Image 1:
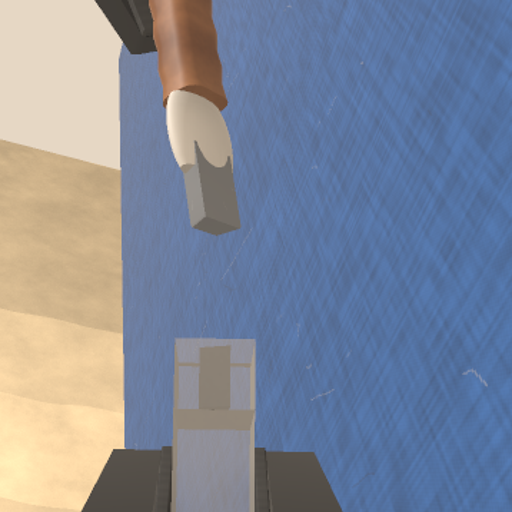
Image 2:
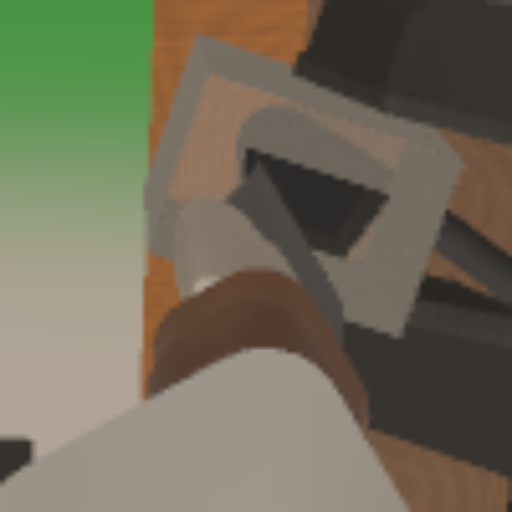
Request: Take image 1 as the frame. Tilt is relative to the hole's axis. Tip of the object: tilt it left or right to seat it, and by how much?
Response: Left by 9°

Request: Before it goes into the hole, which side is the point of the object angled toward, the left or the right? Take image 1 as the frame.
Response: It's angled toward the right.

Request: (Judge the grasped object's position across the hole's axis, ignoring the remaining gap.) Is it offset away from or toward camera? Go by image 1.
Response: Away
